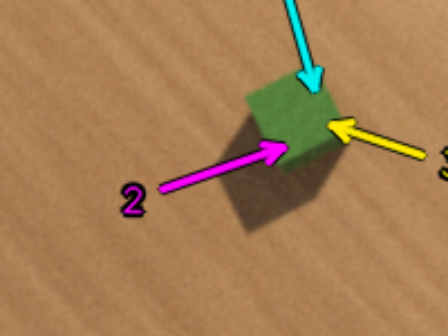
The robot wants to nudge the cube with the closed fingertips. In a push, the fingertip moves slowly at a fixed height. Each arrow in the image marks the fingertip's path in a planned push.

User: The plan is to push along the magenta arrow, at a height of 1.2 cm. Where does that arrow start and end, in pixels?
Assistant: From [162, 189] to [282, 147]

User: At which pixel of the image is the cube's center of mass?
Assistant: [298, 118]

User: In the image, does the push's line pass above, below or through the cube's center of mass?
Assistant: Below it

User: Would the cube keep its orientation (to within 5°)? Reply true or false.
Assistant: false
